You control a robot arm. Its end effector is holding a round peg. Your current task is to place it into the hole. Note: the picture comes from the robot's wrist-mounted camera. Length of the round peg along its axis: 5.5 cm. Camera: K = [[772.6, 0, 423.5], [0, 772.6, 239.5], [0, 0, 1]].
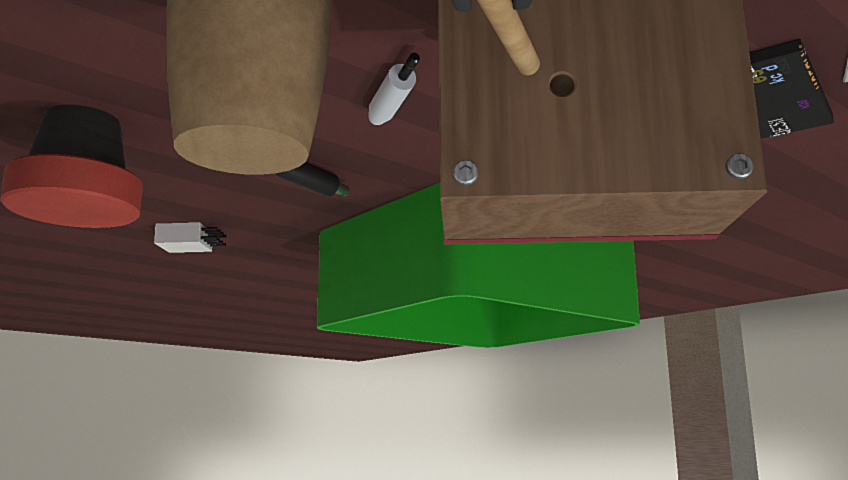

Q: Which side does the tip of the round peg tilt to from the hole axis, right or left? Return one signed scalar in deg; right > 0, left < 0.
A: 10.2
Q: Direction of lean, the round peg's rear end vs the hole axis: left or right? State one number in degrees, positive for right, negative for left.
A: -10.2
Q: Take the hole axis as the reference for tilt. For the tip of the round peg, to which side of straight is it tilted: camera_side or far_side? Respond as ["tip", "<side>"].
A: ["tip", "far_side"]
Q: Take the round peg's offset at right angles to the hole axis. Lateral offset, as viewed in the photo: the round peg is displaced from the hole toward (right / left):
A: Left
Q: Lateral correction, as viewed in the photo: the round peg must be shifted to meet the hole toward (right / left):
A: Right
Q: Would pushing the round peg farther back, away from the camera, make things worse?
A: Yes
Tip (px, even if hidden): (528,64)
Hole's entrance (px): (562,84)
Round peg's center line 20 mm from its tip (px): (513,36)
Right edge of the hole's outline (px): (574,86)
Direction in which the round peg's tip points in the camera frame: [0.28, 0.06, 0.96]
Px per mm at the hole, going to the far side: 4.1
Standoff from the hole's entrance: 2 mm
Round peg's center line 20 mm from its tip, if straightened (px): (536,14)
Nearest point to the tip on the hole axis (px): (563,78)
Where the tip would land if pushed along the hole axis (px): (527,69)
